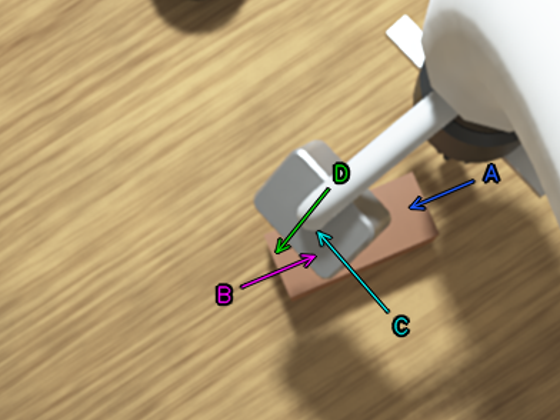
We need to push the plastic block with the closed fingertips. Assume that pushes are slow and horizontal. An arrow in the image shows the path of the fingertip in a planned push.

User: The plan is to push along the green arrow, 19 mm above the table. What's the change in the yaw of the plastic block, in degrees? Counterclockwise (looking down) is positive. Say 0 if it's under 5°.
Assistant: 14
